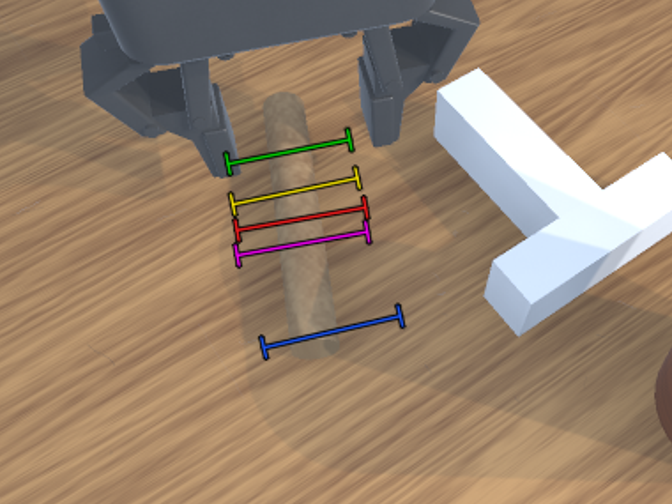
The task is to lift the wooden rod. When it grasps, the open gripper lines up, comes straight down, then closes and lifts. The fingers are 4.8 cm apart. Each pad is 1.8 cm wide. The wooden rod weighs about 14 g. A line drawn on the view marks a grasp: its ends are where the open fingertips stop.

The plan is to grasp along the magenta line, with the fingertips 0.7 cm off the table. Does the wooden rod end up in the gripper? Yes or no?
Yes
